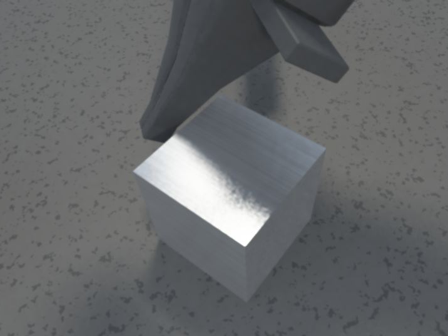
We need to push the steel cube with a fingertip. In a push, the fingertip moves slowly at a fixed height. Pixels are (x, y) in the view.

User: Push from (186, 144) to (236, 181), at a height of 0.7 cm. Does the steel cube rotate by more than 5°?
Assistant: Yes
